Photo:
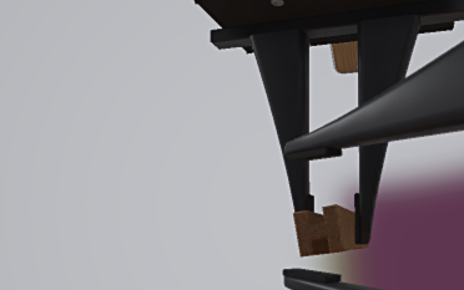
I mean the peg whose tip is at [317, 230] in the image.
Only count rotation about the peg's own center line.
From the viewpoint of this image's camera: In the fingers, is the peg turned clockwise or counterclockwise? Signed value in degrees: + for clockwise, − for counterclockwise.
-10
